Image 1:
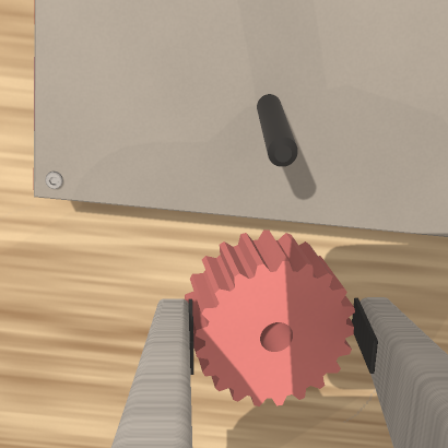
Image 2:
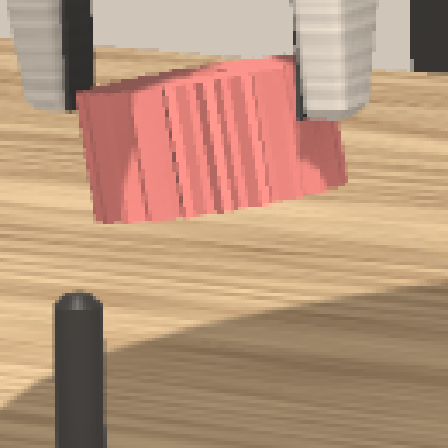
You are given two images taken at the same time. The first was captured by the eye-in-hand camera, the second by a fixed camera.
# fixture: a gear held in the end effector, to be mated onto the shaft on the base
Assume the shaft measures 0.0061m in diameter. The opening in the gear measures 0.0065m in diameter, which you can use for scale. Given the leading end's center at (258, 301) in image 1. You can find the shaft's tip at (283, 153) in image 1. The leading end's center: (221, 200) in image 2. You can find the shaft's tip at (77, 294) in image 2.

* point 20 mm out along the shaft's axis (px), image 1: (292, 183)
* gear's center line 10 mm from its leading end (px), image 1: (269, 323)
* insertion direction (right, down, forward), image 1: [0.03, -0.46, 0.89]
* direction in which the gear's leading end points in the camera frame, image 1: [-0.13, -0.46, 0.88]
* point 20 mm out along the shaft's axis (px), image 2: (74, 128)
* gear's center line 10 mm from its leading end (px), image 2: (208, 120)
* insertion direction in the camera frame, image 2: [0.02, 0.98, 0.17]
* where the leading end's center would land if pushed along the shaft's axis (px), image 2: (222, 254)
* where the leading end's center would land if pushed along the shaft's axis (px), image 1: (257, 288)
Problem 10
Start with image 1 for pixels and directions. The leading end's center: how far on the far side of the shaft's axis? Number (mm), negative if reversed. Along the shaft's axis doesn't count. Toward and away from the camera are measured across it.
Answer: +27.8
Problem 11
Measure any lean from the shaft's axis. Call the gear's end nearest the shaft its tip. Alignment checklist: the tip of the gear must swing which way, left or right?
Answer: right
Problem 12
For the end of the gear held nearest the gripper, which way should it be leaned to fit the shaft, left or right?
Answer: left
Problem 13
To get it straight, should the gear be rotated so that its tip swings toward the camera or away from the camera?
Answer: Away from the camera
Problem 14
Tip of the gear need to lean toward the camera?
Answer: No
